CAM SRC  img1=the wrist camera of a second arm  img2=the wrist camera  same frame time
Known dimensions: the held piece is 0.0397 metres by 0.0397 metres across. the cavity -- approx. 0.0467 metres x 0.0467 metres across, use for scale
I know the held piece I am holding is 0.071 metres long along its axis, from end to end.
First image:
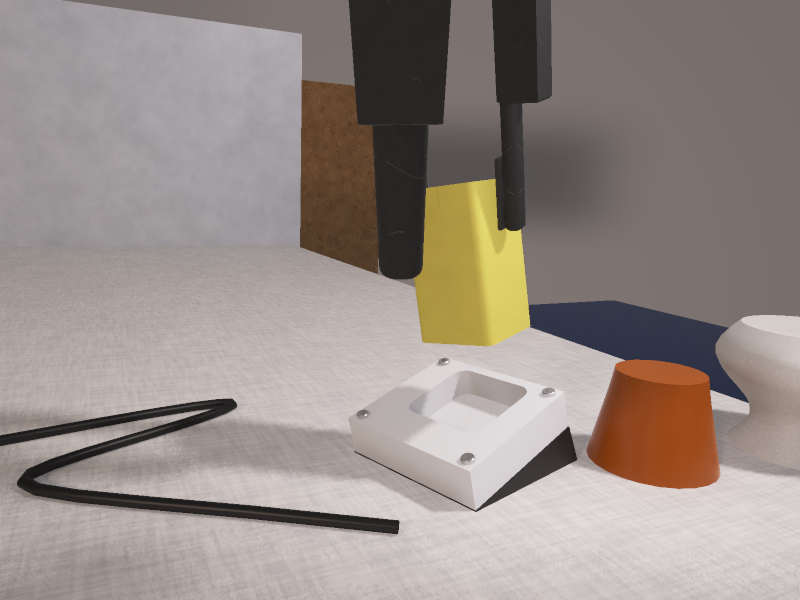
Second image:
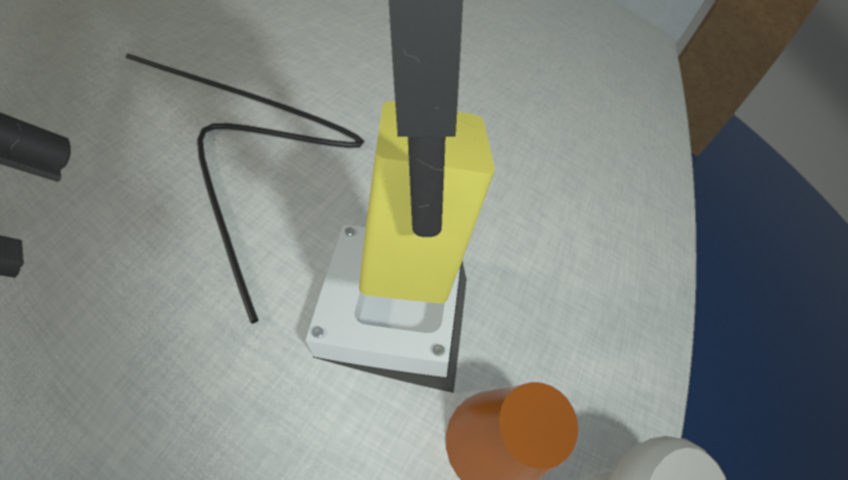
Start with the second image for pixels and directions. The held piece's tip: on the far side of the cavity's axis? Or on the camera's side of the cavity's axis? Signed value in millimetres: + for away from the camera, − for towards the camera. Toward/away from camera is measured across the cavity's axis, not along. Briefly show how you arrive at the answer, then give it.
The second image: tip at (404, 265), cavity at (403, 291)
The first image: tip at (476, 333), cavity at (467, 398)
Let g be the gap along the axis, d the offset away from the second image's camera, and s the offset to the right in the second image
s ≈ 1.7 mm
In the second image it looks 11.9 mm out along the axis: 0.54 g + 0.84 d - 0.01 s = 11.9
In the first image it looks 30.0 mm out along the axis: 0.86 g + 0.26 d + 0.44 s = 30.0
Solving: g = 36.9 mm, d = -9.5 mm
Final answer: -9.5
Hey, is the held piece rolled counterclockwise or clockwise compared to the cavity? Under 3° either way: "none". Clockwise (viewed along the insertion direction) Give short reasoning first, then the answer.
Across its tip, its midline runs from (361, 260) to (446, 270)
Matched to the cavity, that would run from (362, 255) to (446, 274)
So it's rolled about 8° counterclockwise
Final answer: Counterclockwise
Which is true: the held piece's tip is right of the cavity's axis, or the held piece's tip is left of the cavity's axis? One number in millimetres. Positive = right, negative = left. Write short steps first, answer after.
Tip at (404, 265), cavity at (403, 291)
Gap along the axis ≈ 36.8 mm
Pushed straight in, it lands at (407, 305)
Its miss has a component of 3.1 px right
Scale that way ≈ 1.86 px/mm
Offset = 3.1 / 1.86 = 1.7 mm
Final answer: 1.7
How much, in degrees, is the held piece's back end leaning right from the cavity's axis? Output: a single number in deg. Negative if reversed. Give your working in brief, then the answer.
Tip at (404, 265)
20 mm back along its center line: (411, 235)
If it were straight, that would be at (402, 237)
The difference has a component of 8.8 px right
At about 2.34 px/mm, that's 8.8 / 2.34 = 3.8 mm
Its back end leans asin(3.8 / 20) = 11° that way, so its tip points left
Final answer: 11
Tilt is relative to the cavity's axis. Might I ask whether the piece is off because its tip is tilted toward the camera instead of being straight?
Yes
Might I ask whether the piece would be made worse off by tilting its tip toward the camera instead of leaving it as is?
Yes
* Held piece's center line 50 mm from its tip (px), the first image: (464, 229)
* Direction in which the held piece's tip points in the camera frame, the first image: [0.13, 0.98, 0.16]
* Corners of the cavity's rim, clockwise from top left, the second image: (370, 252), (450, 261), (440, 334), (351, 322)
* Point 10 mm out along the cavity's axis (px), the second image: (402, 281)
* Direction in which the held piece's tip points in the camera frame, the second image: [-0.18, 0.69, 0.70]
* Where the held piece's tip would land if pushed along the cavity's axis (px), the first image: (485, 399)
